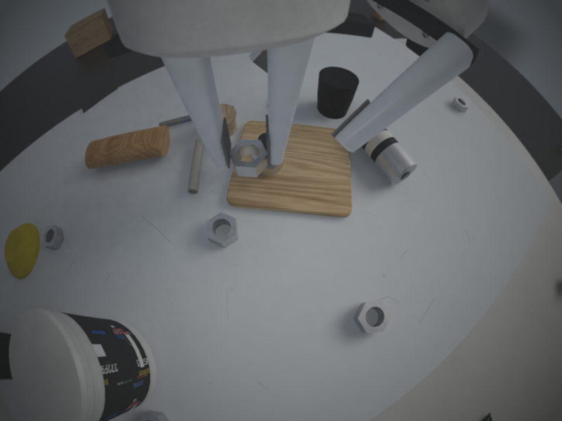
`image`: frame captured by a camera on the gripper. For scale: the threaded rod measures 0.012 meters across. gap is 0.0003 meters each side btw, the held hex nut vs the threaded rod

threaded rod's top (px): (266, 138)
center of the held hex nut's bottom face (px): (250, 163)
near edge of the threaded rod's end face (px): (267, 145)
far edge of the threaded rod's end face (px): (266, 132)
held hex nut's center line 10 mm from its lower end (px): (248, 152)
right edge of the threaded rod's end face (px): (275, 137)
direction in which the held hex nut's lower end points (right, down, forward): [0.00, 0.41, 0.91]
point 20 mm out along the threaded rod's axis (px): (265, 116)
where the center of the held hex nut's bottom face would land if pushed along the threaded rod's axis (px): (250, 166)
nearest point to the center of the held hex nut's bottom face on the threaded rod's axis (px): (266, 135)
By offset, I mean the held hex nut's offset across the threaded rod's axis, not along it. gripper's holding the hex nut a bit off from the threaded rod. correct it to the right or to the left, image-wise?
to the right
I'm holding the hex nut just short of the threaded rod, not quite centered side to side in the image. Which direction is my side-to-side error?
Leftward.
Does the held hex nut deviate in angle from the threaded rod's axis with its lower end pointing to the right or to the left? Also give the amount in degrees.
right, 2 deg
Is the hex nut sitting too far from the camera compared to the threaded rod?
No
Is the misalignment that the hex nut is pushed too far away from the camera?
No
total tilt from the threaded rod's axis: 2 deg
